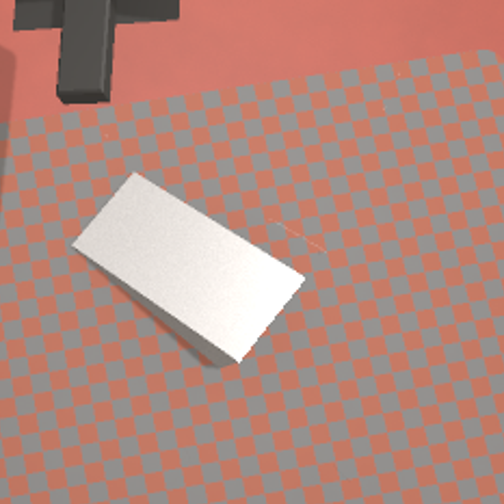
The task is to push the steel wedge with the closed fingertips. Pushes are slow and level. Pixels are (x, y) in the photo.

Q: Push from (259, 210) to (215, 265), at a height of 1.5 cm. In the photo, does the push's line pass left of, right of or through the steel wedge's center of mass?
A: Through it

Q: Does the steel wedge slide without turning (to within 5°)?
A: Yes.
